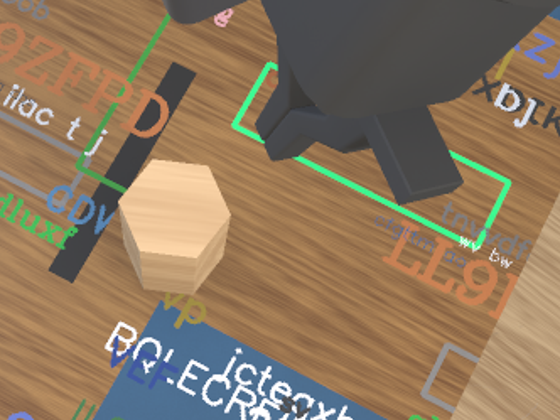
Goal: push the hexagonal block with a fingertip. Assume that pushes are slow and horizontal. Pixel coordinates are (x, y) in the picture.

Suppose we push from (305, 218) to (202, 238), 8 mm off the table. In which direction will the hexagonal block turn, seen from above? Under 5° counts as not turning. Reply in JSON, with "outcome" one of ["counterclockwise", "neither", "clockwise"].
{"outcome": "neither"}
